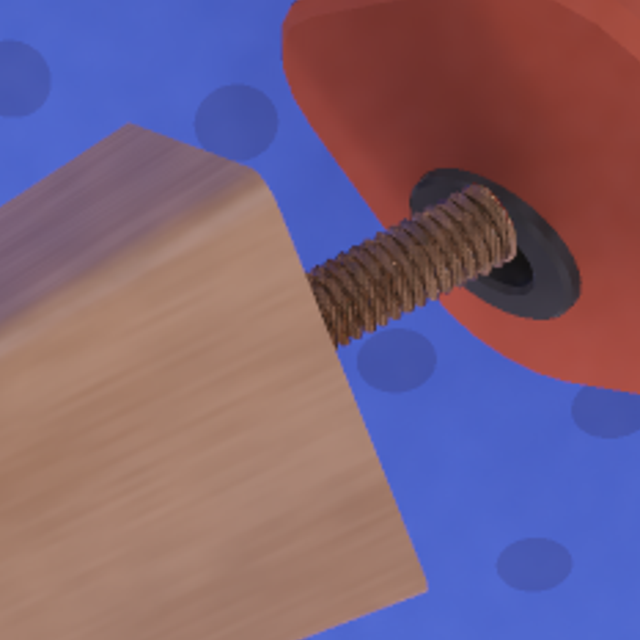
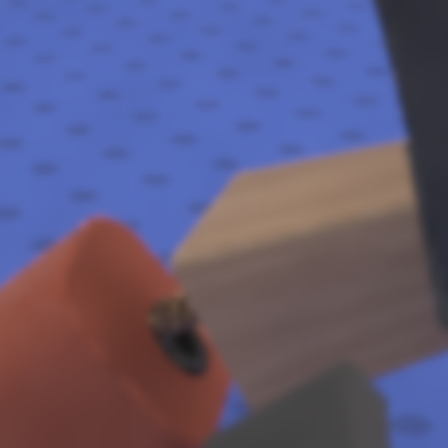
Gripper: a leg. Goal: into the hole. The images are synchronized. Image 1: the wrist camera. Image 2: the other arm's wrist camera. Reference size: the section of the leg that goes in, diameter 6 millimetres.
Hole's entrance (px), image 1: [484, 253]
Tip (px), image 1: [493, 221]
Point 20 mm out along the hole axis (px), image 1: [299, 449]
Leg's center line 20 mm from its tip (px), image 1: [229, 359]
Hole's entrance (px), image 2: [183, 336]
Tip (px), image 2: [161, 318]
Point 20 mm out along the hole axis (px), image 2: [277, 271]
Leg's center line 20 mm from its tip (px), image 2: [264, 289]
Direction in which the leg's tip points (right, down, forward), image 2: [-0.84, 0.28, 0.47]
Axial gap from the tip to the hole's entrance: 1.5 mm
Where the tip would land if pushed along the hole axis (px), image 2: [154, 323]
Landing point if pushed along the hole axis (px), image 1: [508, 205]
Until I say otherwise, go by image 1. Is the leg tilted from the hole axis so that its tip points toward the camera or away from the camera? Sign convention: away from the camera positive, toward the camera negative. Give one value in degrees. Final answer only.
-3.9
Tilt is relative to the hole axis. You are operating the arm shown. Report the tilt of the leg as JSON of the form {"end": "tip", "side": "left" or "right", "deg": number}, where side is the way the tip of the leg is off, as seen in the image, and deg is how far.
{"end": "tip", "side": "right", "deg": 19.0}
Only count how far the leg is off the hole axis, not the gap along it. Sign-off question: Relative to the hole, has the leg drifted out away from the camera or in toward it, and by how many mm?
In toward the camera, 7.6 mm
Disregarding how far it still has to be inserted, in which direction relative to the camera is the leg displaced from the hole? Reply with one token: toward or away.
toward
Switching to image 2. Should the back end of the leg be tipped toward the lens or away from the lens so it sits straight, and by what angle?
Away from the lens, 10.9°
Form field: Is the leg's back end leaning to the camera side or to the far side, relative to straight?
The back end leans 10.9° to the camera side.
